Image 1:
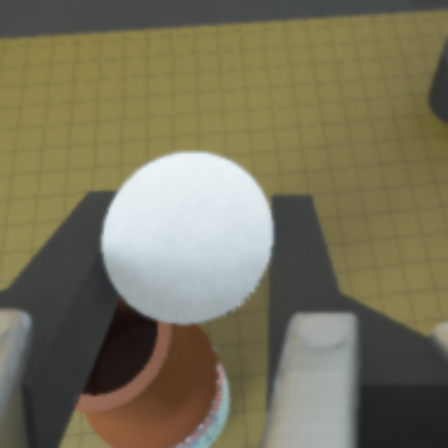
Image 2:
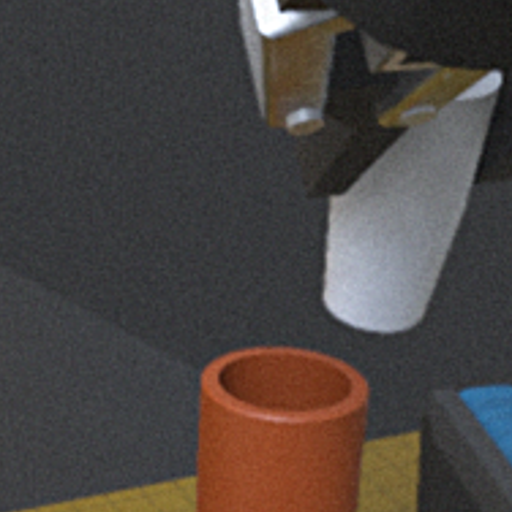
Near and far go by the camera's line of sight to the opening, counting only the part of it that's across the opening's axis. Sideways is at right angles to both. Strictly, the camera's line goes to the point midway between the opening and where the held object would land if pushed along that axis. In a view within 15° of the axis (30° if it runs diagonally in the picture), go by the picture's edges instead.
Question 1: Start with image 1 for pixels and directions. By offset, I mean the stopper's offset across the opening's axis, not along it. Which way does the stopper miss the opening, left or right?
right
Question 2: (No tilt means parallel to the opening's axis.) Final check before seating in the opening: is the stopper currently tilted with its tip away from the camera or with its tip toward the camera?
It is tilted with its tip 9.6° away from the camera.
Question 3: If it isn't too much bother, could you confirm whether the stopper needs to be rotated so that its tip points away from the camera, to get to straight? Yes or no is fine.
No
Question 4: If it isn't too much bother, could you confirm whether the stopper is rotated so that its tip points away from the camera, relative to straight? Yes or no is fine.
Yes
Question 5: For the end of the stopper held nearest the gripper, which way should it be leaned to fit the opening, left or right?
right
